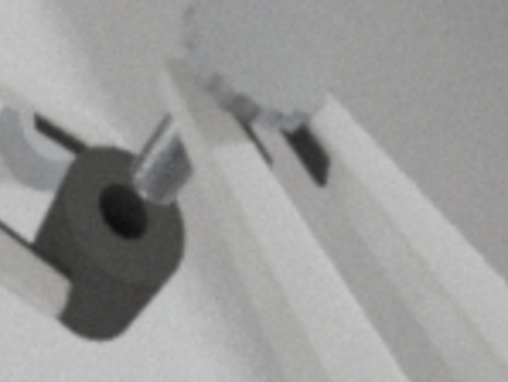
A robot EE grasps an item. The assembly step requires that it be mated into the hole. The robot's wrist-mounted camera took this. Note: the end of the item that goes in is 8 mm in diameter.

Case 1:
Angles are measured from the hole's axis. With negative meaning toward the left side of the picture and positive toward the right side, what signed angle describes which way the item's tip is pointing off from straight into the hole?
-2°
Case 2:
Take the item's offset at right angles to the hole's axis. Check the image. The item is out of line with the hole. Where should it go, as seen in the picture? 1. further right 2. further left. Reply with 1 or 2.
2
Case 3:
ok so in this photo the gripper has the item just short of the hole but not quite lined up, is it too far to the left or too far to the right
too far to the right
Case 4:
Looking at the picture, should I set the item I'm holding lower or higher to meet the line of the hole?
lower
